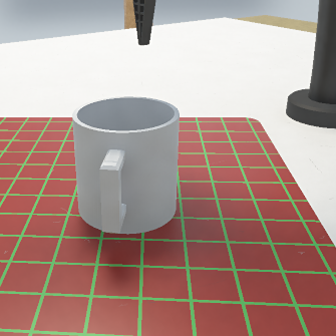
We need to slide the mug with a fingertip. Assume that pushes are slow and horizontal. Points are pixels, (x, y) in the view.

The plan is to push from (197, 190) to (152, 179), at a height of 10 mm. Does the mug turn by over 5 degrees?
Yes
